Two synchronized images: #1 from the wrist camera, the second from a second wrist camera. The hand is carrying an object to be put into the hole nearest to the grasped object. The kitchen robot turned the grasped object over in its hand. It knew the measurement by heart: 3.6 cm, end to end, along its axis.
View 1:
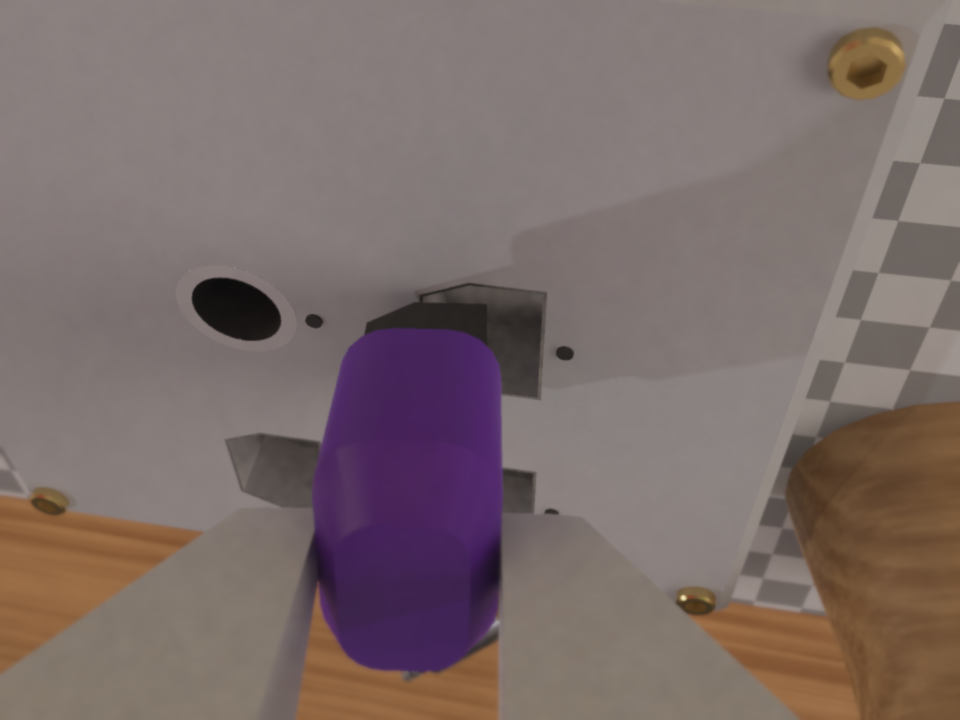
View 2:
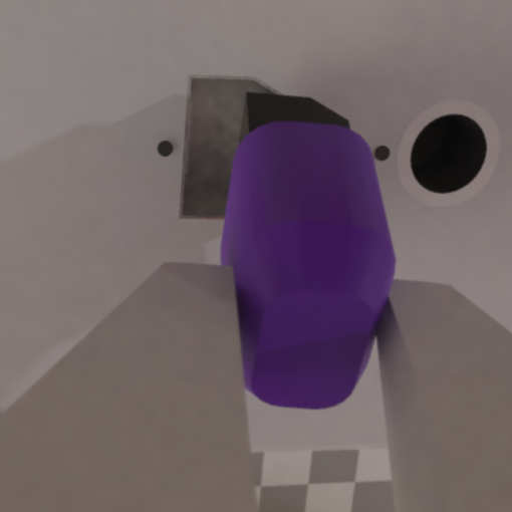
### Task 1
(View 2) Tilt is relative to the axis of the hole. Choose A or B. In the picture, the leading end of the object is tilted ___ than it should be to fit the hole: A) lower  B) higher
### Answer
B
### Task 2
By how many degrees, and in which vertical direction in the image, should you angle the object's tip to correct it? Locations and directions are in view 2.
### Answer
19° down
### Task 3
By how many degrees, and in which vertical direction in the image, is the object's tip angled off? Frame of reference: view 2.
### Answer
19° up
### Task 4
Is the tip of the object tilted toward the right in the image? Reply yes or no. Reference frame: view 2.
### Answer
yes
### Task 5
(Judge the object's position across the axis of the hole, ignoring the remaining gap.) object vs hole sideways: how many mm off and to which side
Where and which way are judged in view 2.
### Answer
5 mm, right
